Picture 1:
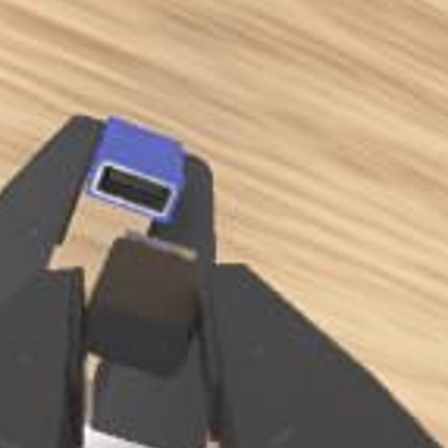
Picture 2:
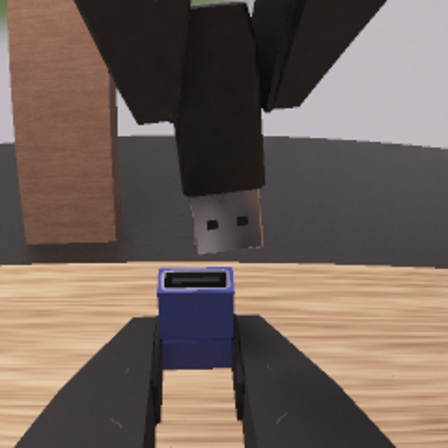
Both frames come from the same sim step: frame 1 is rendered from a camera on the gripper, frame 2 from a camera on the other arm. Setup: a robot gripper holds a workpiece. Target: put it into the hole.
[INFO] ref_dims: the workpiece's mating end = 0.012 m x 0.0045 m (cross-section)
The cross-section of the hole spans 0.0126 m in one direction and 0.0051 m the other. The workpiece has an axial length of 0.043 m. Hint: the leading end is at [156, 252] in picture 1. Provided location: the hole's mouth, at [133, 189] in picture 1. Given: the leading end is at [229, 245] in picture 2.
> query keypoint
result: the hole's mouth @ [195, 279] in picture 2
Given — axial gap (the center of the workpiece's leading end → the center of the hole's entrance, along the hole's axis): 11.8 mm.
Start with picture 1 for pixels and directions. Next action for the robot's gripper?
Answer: Swing the workpiece's rear end 3° to the right and 10° further from the camera, pivoting on its leading end. Turn it 3° clockwise, as seen from its rear end. Move the workpiece 4.5 mm to the left and 6.2 mm nearer to the camera. Then guide it straight in.
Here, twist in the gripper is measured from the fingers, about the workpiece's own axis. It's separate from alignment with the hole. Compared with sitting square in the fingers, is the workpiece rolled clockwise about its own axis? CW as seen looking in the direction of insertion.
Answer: Yes
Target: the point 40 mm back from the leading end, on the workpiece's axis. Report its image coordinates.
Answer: [136, 333]
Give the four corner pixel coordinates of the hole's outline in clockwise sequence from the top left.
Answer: [104, 164], [173, 188], [162, 214], [94, 190]
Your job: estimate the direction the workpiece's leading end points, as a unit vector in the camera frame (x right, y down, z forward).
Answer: [-0.05, -0.32, 0.95]
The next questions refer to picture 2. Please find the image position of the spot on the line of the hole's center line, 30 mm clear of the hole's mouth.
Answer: [195, 145]
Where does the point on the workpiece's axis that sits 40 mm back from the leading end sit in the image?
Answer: [208, 24]
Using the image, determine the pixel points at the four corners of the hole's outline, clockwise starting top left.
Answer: [164, 272], [226, 271], [227, 287], [164, 288]
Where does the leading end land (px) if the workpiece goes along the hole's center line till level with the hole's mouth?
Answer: [227, 294]
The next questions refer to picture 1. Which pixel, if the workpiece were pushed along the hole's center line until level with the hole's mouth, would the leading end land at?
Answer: [157, 223]
